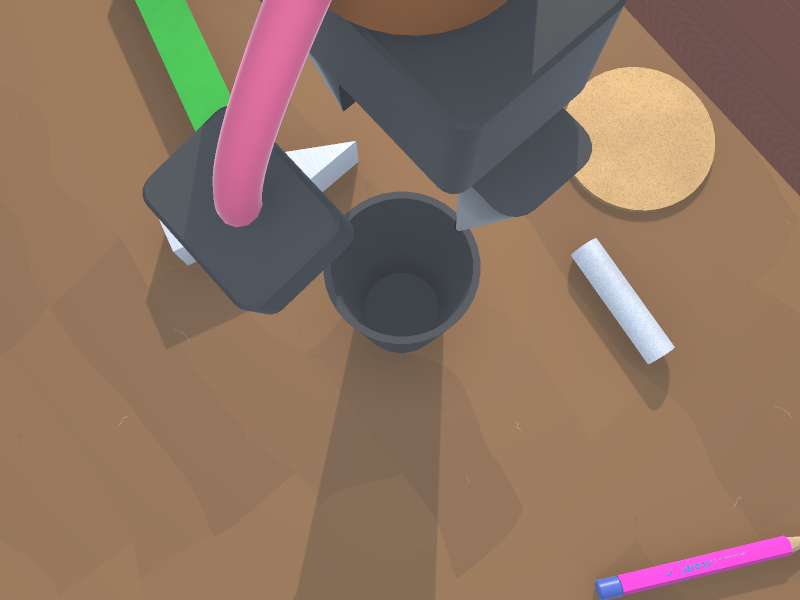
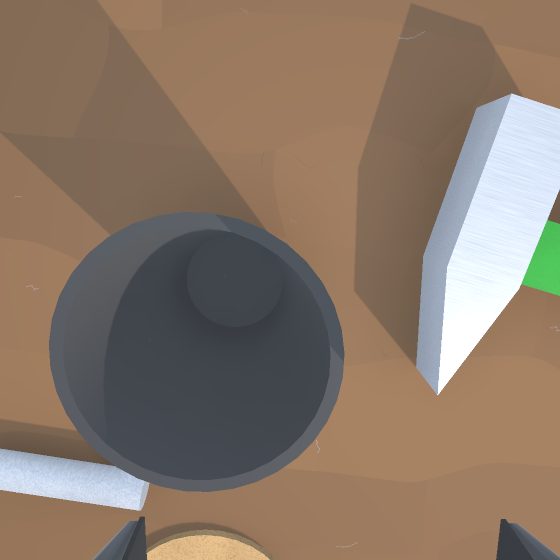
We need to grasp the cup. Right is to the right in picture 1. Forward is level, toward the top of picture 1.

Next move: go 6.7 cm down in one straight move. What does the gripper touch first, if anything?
The cup
